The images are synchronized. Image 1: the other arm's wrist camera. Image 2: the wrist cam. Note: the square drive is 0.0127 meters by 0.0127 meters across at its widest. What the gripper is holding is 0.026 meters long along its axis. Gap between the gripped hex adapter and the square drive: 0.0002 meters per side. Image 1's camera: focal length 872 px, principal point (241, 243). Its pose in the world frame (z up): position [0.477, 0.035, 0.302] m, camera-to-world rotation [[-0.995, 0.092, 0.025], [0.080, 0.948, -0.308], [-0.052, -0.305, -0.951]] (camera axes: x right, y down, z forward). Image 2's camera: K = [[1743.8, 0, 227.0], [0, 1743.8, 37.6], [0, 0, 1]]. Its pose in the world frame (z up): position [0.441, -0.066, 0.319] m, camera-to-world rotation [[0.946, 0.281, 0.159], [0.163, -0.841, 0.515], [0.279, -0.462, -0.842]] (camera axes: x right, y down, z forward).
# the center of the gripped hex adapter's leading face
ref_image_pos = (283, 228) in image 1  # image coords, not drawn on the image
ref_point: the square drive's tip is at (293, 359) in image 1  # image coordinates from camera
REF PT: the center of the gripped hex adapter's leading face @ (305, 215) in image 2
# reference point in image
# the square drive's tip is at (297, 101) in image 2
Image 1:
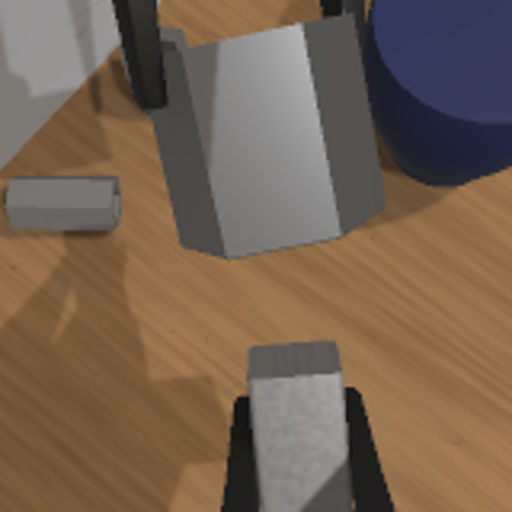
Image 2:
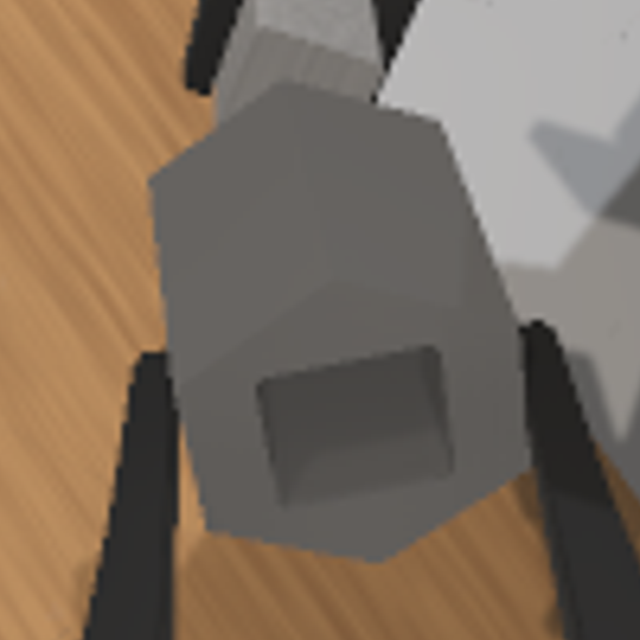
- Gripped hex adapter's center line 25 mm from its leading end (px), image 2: (356, 425)
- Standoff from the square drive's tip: 18.6 mm
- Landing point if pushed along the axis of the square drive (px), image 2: (296, 101)
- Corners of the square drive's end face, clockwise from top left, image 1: (248, 346), (335, 339), (343, 372), (246, 380)
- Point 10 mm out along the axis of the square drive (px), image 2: (302, 159)

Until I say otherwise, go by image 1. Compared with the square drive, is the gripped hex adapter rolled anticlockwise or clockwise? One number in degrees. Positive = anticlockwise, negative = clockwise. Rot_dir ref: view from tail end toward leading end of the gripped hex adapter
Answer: 30
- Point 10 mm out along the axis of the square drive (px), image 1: (287, 290)

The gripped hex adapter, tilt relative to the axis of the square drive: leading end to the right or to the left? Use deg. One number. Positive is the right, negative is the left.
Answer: 6

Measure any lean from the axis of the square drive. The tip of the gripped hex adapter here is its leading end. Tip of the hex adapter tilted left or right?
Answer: Right
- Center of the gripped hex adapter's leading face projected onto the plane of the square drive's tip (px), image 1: (294, 358)

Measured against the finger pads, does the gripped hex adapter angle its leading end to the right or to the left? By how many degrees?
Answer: Right, 6°
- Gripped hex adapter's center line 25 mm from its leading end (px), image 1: (245, 40)

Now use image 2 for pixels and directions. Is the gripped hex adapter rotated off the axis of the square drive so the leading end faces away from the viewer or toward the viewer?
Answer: Toward
